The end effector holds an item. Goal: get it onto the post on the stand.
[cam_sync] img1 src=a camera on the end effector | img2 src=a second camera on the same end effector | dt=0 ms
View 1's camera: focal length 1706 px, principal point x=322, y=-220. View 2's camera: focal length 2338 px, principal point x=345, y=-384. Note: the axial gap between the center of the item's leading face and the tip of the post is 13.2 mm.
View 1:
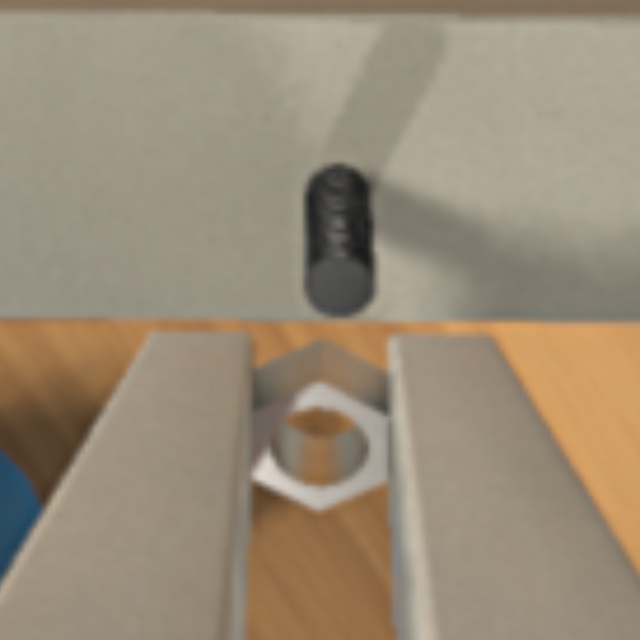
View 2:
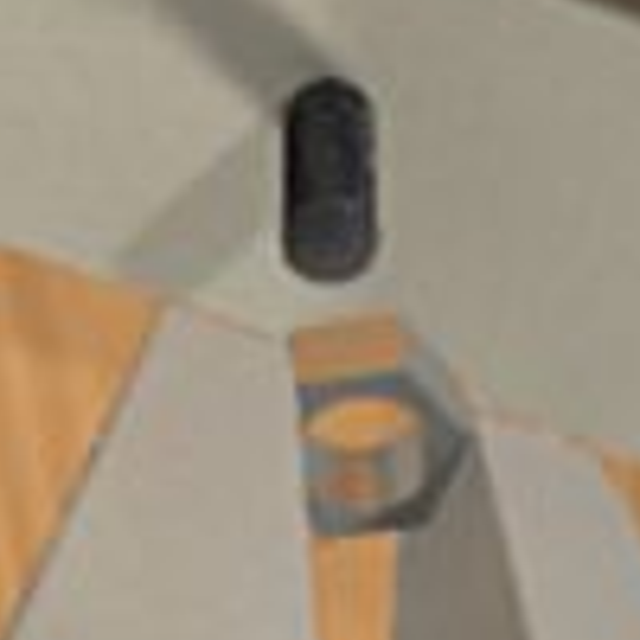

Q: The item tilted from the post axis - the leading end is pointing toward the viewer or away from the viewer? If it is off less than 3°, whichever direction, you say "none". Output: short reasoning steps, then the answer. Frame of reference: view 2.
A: Leading end at x=358, y=393
10 mm back along its center line: x=369, y=521
If it were straight, that would be at x=360, y=522
The difference has a component of 0.7 px toward the viewer
At about 17.04 px/mm, that's 0.7 / 17.04 = 0.0 mm
Its rear end leans asin(0.0 / 10) = 0° that way
=> none
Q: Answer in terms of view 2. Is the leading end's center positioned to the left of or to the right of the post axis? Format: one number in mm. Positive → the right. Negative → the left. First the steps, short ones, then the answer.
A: Leading end at x=358, y=393, post at x=329, y=244
Gap along the axis ≈ 13.2 mm
Pushed straight on, it lands at x=355, y=250
Its miss has a component of 26.2 px to the right
Scale that way ≈ 17.25 px/mm
Offset = 26.2 / 17.25 = 1.5 mm
=> 1.5
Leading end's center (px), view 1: x=321, y=398
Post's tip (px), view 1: x=340, y=288
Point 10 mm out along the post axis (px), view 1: x=342, y=368
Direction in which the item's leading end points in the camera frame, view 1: [0.03, -0.33, 0.94]
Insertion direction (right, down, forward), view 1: [-0.01, -0.31, 0.95]
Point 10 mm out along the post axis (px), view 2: x=329, y=350
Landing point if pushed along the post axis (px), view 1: x=320, y=290
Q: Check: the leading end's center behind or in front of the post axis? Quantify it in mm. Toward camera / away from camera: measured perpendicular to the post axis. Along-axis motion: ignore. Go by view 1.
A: Behind, 0.2 mm
